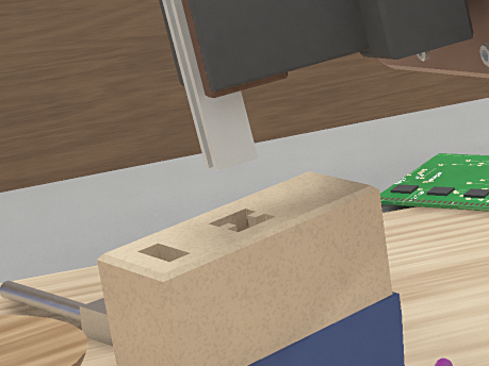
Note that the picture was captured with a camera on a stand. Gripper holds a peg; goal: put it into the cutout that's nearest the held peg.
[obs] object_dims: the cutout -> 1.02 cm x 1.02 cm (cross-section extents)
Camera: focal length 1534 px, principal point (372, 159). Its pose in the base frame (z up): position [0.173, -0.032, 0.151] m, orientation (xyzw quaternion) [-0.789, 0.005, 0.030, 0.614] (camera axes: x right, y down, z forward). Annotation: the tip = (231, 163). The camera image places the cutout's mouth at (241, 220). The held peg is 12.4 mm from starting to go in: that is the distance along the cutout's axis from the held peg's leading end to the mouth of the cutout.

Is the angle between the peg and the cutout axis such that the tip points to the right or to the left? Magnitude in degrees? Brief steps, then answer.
Tip at (231, 163)
10 mm back along its center line: (219, 116)
If it were straight, that would be at (224, 117)
The difference has a component of 4.7 px to the left
At about 4.86 px/mm, that's 4.7 / 4.86 = 1.0 mm
Its back end leans asin(1.0 / 10) = 6° that way, so its tip points to the right
=> right, 6°
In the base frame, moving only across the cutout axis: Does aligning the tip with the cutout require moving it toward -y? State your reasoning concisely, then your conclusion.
Move to the right ≈ 0.2 mm, along [0.99, 0.15, 0.07]
Move away from the viewer ≈ -1.2 mm, along [-0.16, 0.99, 0.05]
y: 0.2 × 0.15 + -1.2 × 0.99 = -1.2 mm
=> yes
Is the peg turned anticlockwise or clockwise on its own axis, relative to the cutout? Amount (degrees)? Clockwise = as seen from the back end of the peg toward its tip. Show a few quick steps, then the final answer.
Across its tip, its midline runs from (211, 169) to (251, 157)
Matched to the cutout, that would run from (215, 169) to (248, 156)
So it's rolled about 20° clockwise
=> clockwise, 20°
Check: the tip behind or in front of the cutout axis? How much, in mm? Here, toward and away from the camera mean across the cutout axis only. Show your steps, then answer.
Tip at (231, 163), cutout at (241, 220)
Gap along the axis ≈ 12.4 mm
Pushed straight in, it lands at (240, 218)
Its miss has a component of 1.9 px away from the viewer
Scale that way ≈ 1.56 px/mm
Offset = 1.9 / 1.56 = 1.2 mm
=> behind, 1.2 mm
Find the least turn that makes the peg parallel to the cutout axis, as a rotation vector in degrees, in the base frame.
[7, 7, 1]
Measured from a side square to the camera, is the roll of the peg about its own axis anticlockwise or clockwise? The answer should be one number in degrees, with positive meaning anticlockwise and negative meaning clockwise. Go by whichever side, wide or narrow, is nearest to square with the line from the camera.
15
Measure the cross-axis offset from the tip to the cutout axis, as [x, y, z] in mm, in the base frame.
[0.4, -1.2, 0.0]
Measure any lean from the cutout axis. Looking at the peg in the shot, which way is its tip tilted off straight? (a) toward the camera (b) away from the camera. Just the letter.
a
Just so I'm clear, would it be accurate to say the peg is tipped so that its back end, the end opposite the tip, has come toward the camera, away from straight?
No
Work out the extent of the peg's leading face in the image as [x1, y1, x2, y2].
[207, 155, 256, 170]
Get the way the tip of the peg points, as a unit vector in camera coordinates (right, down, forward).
[0.23, 0.96, 0.17]
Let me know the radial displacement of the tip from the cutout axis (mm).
1.2 mm
